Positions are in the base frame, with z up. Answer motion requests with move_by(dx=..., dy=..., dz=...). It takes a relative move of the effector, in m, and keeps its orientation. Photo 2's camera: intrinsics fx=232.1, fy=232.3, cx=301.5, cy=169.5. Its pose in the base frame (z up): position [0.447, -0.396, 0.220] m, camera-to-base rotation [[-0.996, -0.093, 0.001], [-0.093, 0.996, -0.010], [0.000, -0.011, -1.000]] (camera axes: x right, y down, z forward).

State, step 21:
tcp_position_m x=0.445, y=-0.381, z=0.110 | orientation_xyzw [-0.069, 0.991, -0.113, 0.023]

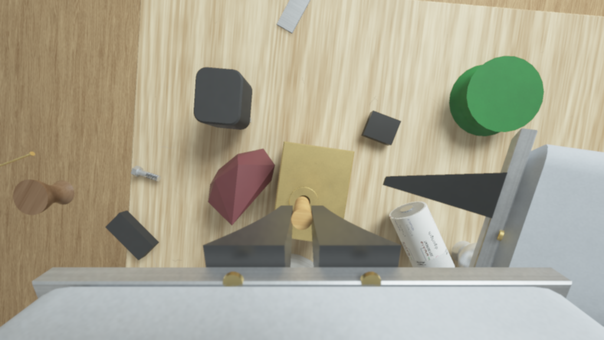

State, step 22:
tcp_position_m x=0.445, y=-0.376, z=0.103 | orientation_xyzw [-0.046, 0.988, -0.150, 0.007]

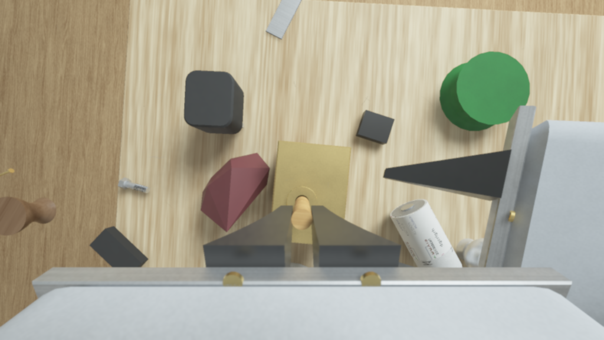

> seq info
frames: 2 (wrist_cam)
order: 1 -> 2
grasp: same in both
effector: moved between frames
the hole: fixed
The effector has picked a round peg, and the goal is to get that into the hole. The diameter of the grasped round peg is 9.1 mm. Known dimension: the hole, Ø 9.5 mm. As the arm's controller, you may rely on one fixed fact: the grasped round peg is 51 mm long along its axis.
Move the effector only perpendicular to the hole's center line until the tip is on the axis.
move_by(dx=0.000, dy=0.000, dz=0.000)

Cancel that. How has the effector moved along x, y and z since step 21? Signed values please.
x=0.000, y=0.005, z=-0.007
